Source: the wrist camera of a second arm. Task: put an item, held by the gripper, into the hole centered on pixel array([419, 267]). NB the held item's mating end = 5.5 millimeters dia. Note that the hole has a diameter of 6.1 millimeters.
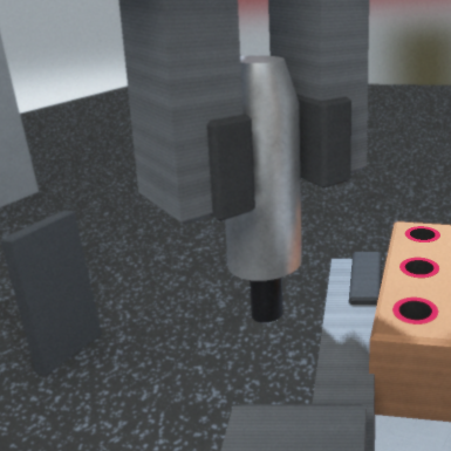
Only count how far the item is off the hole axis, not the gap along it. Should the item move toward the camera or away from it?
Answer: away
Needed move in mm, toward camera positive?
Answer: -16.6 mm
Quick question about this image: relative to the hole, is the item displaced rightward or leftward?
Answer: It's displaced leftward.
